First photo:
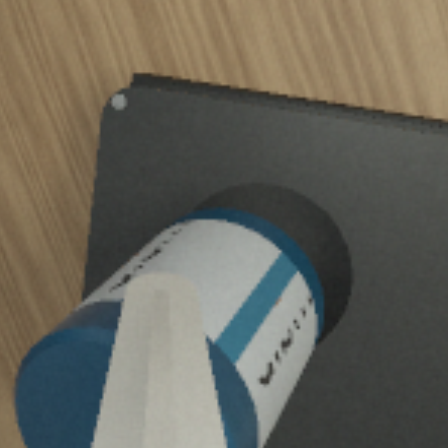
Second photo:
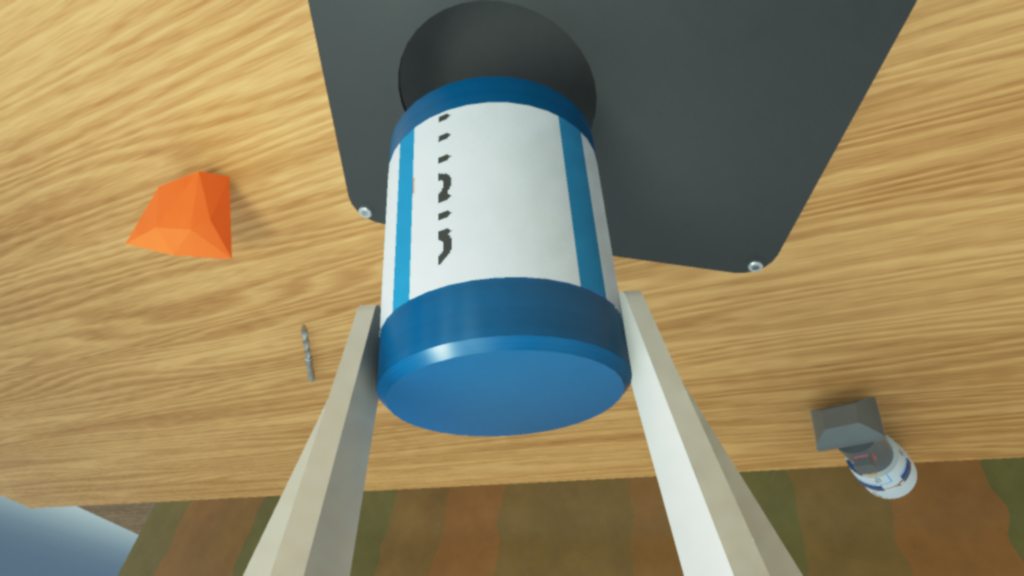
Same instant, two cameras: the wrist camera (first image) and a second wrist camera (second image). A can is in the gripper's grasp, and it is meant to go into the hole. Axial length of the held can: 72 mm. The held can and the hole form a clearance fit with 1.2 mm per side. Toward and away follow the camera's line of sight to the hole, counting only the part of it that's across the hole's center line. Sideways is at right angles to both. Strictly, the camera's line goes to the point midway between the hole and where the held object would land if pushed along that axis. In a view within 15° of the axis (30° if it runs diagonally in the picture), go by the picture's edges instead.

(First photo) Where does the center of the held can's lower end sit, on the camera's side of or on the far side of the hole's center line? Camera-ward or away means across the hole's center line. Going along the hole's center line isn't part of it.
far side
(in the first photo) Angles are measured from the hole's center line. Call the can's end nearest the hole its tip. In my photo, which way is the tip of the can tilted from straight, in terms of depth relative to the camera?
Toward the camera
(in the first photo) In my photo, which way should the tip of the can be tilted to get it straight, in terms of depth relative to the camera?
Away from the camera
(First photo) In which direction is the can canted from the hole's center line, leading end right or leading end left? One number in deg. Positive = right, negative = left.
+5
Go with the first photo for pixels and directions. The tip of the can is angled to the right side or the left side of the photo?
It is angled to the right side.
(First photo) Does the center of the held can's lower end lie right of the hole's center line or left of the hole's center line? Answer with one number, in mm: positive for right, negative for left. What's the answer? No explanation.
-3.7
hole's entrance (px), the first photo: (258, 274)
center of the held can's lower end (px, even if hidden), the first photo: (234, 293)
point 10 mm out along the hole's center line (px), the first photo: (253, 283)
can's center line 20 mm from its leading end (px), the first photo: (207, 327)
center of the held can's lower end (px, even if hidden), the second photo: (492, 151)
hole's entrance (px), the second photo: (496, 100)
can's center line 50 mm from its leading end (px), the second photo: (500, 311)
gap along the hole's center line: 17.4 mm
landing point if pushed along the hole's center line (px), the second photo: (502, 114)
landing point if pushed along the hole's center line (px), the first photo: (243, 277)
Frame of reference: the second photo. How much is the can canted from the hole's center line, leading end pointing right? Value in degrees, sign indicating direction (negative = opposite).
-14
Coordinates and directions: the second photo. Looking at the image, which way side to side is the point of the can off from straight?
Left
